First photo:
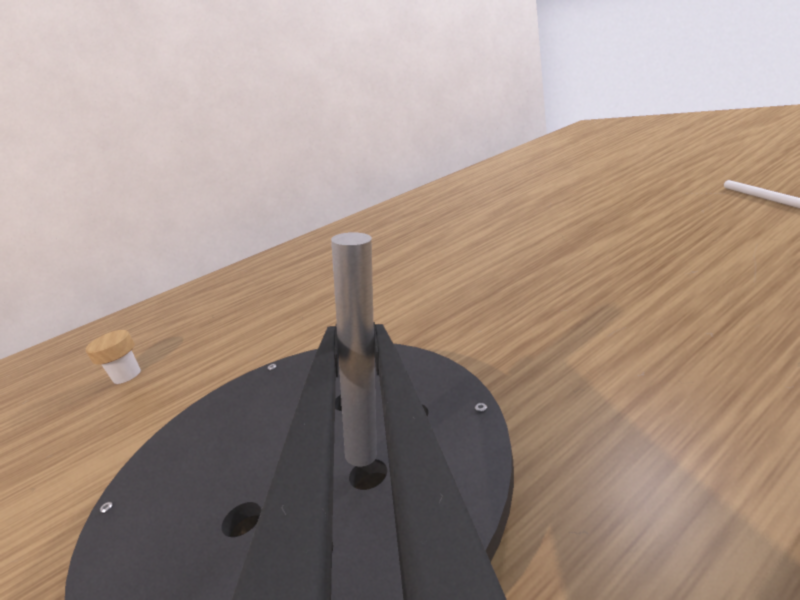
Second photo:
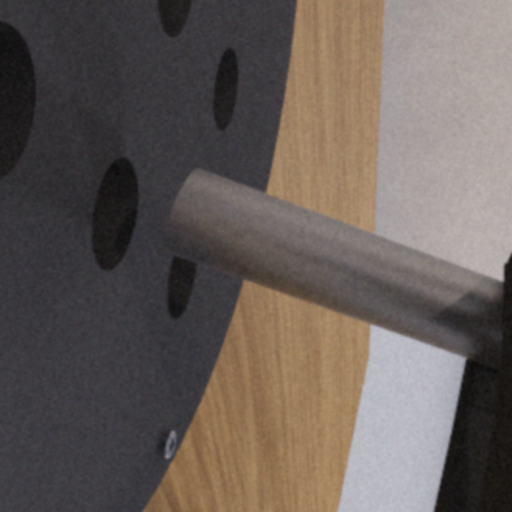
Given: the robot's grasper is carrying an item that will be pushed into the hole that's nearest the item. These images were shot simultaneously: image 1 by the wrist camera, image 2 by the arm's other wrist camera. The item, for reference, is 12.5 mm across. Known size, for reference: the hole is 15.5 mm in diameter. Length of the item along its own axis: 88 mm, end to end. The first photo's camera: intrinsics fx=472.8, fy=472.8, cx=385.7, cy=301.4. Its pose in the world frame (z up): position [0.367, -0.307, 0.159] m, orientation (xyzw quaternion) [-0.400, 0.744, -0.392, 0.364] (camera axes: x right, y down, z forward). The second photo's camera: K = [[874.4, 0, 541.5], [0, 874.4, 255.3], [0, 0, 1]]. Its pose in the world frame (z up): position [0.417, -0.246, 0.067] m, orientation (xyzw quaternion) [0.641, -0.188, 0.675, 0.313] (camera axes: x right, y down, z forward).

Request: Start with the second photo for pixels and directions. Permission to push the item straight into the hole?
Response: No. Tilt the item's back end 12 degrees toward the top of the picture and 4 degrees to the near side, pivoting on its leading end. Move the item 1.9 mm toward the bottom of the picture and 2.5 mm to the near side. Then slide it straight in.
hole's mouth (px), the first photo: x=368, y=473
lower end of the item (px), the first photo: x=360, y=454
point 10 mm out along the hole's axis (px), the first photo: x=361, y=455
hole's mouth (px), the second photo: x=116, y=214
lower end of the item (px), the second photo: x=182, y=210
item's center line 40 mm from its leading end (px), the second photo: x=453, y=308
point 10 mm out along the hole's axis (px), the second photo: x=192, y=225
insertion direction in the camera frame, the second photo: [-0.98, -0.15, -0.11]
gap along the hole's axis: 7.7 mm
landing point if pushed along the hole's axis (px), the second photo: x=125, y=201
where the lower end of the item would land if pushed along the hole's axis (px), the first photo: x=365, y=468
